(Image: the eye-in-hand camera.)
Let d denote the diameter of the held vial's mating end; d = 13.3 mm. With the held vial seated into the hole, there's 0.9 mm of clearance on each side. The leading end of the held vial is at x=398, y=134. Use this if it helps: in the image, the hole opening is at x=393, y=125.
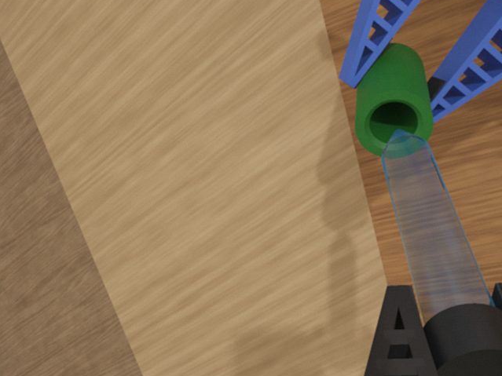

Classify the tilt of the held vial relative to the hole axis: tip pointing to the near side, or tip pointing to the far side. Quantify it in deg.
1.3° to the near side
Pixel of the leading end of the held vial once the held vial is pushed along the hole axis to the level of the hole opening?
x=397, y=112
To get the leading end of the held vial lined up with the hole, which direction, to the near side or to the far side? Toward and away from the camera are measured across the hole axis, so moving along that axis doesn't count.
Far side
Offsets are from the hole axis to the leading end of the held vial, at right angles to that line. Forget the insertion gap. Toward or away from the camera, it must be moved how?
Away from the camera
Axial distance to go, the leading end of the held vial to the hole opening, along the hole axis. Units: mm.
13.5 mm
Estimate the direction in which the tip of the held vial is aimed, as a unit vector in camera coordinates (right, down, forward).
[0.00, -0.61, 0.80]
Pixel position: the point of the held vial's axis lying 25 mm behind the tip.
x=415, y=185
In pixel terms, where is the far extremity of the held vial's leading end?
x=398, y=139
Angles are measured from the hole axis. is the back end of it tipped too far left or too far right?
right
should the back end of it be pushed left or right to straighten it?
left
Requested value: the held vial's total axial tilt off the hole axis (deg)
7.6
